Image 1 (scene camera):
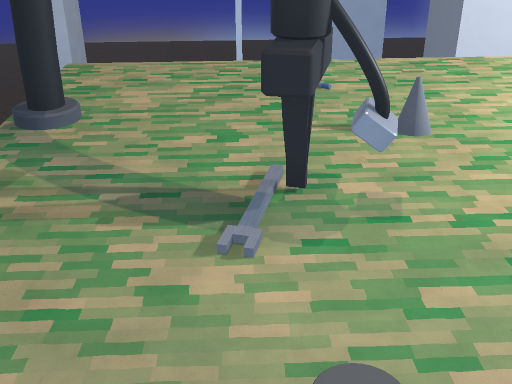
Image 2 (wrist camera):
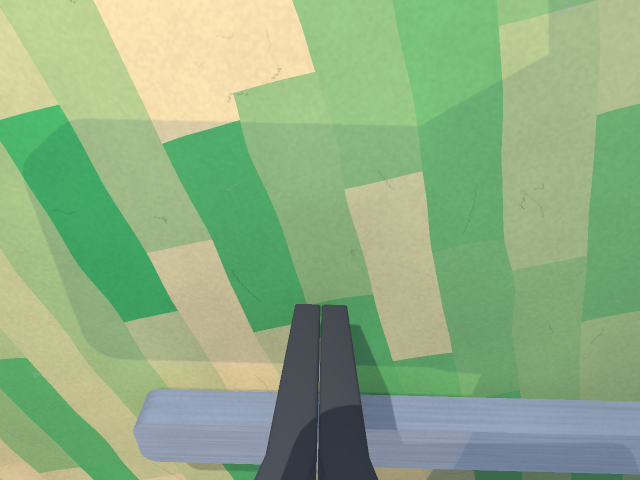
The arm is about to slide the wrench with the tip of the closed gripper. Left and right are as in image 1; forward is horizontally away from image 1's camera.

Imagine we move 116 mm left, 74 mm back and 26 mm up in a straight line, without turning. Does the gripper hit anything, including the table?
Yes.
